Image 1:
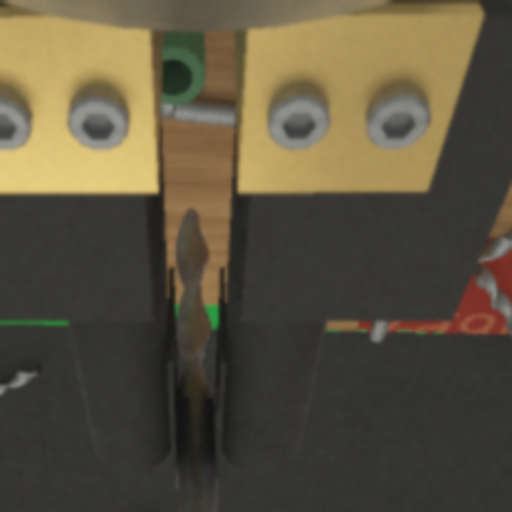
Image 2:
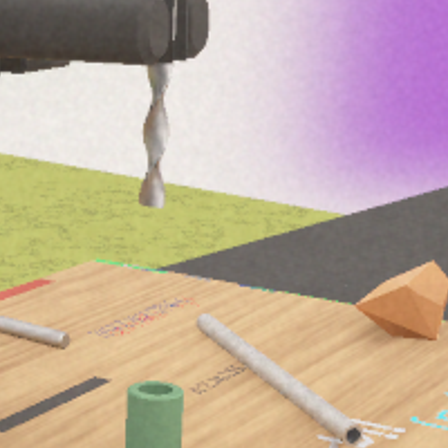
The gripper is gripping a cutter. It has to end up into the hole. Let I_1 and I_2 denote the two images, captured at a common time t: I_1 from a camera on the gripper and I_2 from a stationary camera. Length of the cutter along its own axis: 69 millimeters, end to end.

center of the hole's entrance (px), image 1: (172, 78)
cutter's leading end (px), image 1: (191, 220)
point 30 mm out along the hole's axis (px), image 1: (171, 187)
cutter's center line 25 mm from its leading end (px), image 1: (194, 335)
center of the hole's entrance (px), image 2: (155, 389)
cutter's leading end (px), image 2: (151, 205)
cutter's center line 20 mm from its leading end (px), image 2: (156, 121)
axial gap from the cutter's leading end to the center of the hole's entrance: 43 mm
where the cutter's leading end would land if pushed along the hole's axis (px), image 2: (144, 381)
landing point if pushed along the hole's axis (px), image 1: (191, 54)
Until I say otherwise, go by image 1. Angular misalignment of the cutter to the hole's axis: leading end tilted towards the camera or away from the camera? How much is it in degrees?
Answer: 1° towards
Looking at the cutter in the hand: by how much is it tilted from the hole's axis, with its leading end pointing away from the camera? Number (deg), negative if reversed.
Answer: -1
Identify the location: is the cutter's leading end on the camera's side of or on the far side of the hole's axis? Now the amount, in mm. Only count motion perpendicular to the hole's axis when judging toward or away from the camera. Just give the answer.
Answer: 5 mm to the camera's side
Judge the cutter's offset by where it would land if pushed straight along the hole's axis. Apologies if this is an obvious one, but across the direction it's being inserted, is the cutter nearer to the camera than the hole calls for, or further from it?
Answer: nearer
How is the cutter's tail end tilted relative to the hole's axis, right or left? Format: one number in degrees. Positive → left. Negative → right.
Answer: -1
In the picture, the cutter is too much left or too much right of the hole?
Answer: Too much right
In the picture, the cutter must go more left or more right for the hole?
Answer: More left
